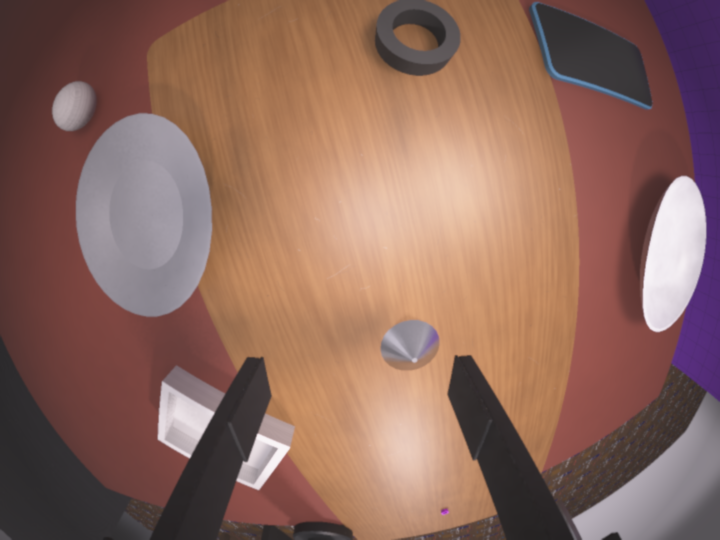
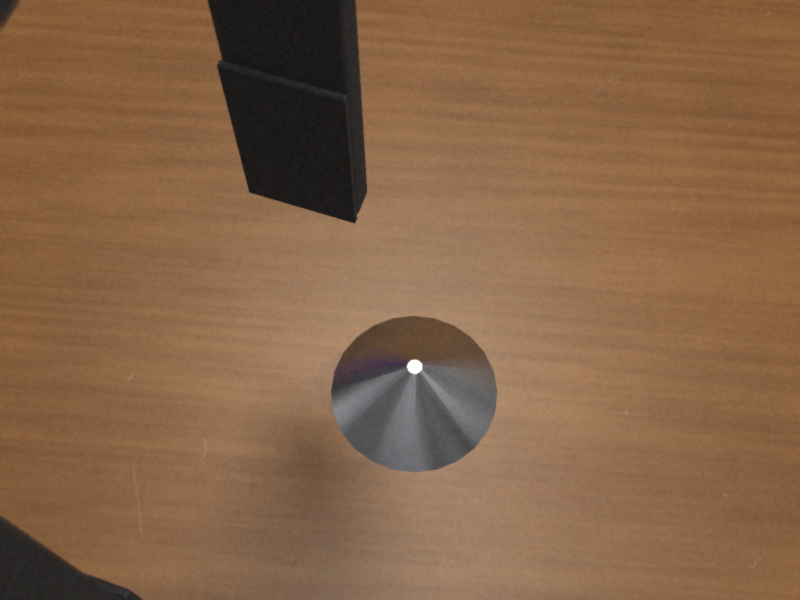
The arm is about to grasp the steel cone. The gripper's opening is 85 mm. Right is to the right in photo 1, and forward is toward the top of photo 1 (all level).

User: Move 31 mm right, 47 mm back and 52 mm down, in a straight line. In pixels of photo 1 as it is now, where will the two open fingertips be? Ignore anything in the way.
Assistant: (342, 386) and (460, 380)

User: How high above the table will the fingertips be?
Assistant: 18 mm

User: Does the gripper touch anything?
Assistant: No.

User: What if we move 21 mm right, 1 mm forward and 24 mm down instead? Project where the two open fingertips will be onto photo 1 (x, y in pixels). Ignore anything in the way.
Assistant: (317, 350) and (473, 345)

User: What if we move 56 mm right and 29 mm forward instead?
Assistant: (392, 324) and (560, 313)

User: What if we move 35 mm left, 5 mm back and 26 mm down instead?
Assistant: (224, 351) and (372, 357)

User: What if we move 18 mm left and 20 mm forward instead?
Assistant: (224, 337) and (417, 340)

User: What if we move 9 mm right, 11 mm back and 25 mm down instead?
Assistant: (297, 366) and (449, 363)

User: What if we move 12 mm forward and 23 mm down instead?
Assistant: (276, 330) and (441, 329)

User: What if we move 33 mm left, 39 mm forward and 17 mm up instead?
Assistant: (167, 314) and (386, 321)

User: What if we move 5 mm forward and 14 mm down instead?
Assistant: (274, 352) and (444, 351)
